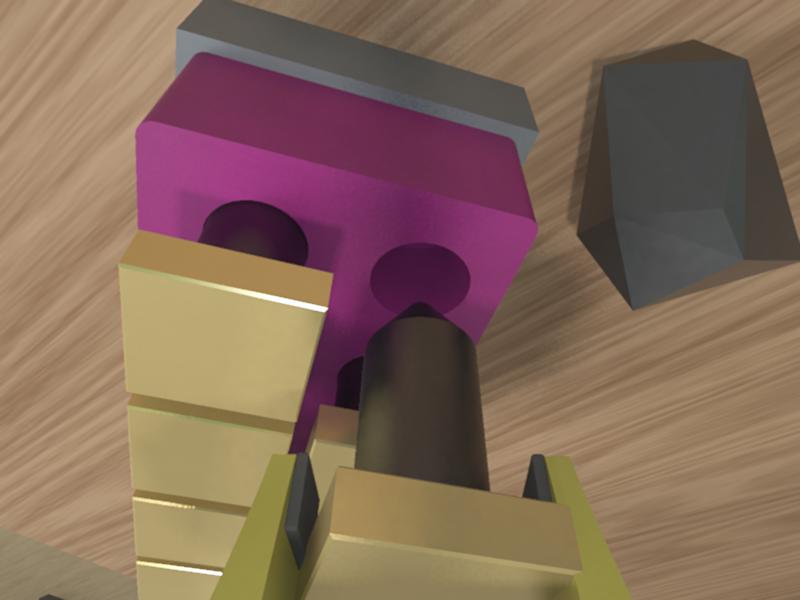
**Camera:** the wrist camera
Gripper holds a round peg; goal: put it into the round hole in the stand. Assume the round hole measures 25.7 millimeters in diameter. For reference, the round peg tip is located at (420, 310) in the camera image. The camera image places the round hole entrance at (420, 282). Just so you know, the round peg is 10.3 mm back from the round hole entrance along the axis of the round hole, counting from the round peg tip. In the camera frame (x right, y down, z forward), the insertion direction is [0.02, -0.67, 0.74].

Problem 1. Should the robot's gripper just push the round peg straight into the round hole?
Yes. It's lined up and straight, so slide it straight in.
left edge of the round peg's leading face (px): (408, 310)
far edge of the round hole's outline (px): (420, 318)
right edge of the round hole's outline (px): (470, 282)
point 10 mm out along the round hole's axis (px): (420, 309)
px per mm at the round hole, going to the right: 3.9
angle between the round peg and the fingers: 0°
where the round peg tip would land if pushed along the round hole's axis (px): (420, 282)
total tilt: 0°
